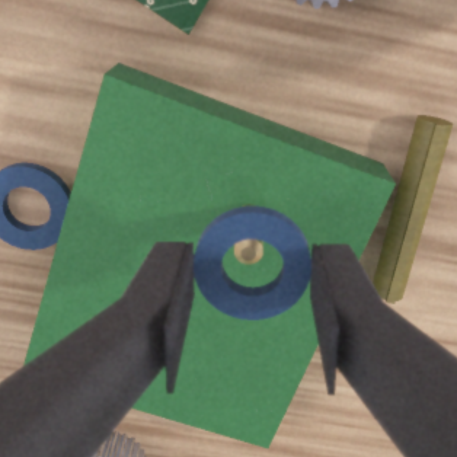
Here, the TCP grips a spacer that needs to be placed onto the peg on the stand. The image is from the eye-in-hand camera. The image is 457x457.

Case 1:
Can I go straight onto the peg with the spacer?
Yes. It's lined up and straight, so slide it straight on.
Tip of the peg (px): (248, 253)
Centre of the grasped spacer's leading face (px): (252, 259)
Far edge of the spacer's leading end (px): (251, 310)
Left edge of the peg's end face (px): (240, 253)
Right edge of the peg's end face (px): (256, 254)
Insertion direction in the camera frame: [-0.01, -0.42, 0.91]
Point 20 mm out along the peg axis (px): (247, 293)
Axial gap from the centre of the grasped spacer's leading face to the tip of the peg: 0.66 cm
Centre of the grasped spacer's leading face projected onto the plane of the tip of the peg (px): (252, 248)
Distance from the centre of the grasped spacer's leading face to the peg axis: 0.18 cm
